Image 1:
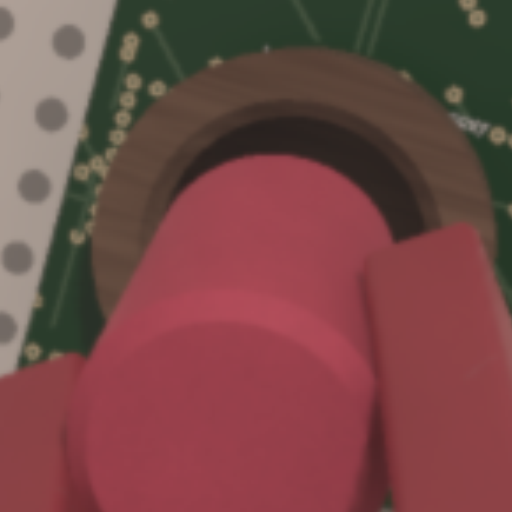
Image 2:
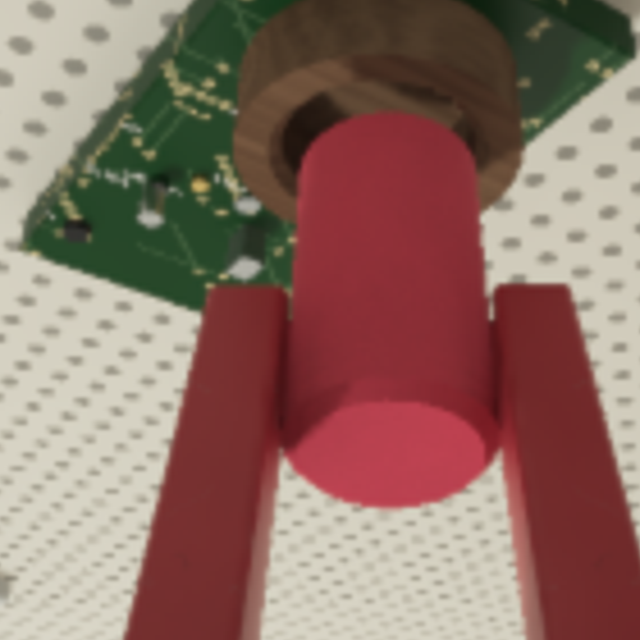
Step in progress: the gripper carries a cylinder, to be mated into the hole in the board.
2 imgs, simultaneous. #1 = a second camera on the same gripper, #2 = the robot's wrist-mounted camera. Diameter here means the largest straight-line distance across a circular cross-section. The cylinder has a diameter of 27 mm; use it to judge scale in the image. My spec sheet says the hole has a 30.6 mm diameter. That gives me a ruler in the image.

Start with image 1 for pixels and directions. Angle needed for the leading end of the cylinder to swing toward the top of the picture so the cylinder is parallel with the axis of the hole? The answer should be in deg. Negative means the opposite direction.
-8.2
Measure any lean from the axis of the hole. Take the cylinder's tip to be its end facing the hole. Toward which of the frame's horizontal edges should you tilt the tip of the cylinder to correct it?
Toward the bottom edge
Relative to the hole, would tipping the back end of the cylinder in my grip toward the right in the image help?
No
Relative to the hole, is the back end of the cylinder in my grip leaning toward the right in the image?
Yes
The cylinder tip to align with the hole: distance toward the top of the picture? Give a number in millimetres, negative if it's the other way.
+1.3
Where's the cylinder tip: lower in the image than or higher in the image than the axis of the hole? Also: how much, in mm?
1.3 mm lower
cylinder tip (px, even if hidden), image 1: (275, 269)
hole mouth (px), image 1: (289, 253)
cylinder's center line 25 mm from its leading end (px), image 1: (255, 345)
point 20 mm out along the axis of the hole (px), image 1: (265, 281)
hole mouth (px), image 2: (378, 156)
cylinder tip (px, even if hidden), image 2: (388, 171)
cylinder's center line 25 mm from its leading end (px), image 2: (389, 293)
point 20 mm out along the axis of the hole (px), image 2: (378, 262)
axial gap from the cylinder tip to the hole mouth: 3.6 mm
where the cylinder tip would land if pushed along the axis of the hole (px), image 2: (388, 153)
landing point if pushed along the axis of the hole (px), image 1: (279, 264)
